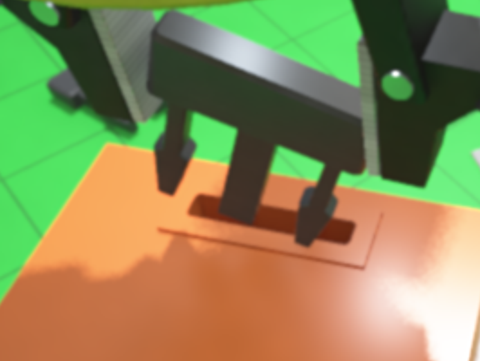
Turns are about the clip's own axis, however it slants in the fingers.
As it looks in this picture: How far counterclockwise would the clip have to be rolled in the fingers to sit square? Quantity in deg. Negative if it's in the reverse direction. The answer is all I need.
-5.4
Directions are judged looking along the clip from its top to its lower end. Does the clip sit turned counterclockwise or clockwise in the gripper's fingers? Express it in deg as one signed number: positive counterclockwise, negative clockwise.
+5.4
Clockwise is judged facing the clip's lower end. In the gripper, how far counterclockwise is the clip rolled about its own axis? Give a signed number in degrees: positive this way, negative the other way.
-5.4
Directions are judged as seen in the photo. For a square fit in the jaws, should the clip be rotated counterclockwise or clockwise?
clockwise
